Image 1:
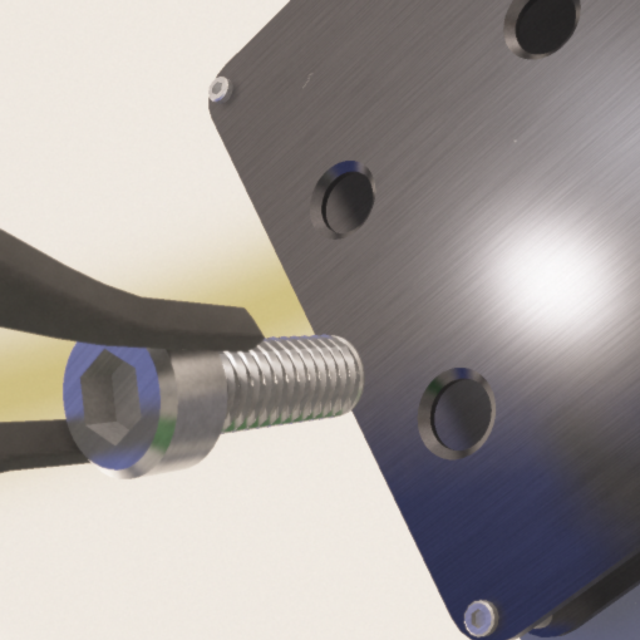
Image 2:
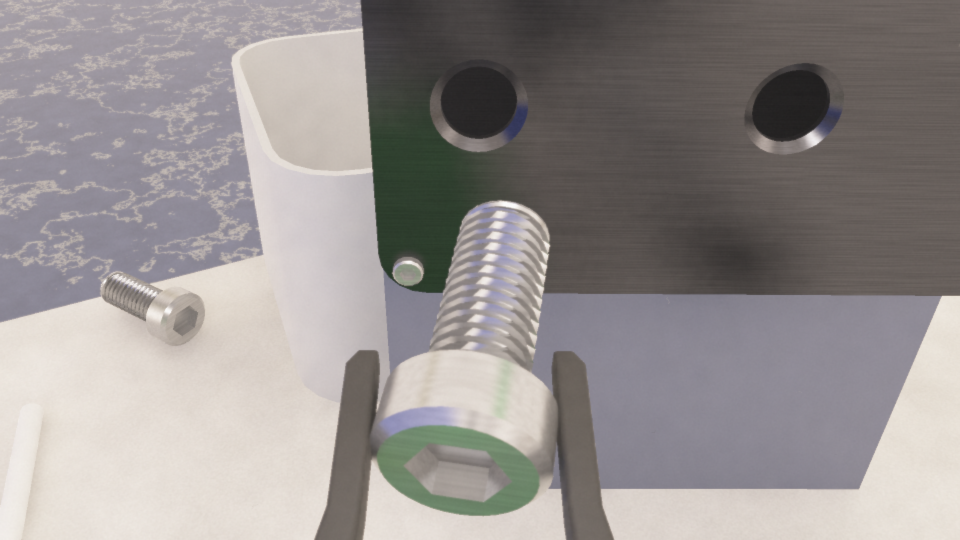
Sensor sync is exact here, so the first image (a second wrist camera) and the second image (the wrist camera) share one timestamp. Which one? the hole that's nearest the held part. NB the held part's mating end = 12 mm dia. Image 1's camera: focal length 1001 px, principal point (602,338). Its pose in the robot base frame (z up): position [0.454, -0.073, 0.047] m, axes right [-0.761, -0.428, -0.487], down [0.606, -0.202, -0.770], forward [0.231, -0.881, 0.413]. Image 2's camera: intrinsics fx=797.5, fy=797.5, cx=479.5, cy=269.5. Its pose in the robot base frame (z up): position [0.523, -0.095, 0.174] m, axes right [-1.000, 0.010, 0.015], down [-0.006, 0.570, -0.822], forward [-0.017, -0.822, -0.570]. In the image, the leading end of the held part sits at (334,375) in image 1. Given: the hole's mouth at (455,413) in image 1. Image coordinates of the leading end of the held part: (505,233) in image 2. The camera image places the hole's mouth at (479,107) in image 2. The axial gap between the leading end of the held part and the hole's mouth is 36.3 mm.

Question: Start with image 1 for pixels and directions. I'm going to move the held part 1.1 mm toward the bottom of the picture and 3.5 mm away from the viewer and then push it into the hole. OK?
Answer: No. Swing the held part's rear end 13 deg toward the top of the picture, pivoting on its tip. Then make that move, and guide it straight in.
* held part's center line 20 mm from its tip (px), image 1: (222,386)
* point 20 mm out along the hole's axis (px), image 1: (385,395)
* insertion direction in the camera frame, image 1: [0.43, 0.20, 0.88]
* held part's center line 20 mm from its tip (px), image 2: (481,351)
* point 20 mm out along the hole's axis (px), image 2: (480,162)
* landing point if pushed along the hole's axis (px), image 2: (497,117)
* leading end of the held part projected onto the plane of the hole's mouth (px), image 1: (473,411)
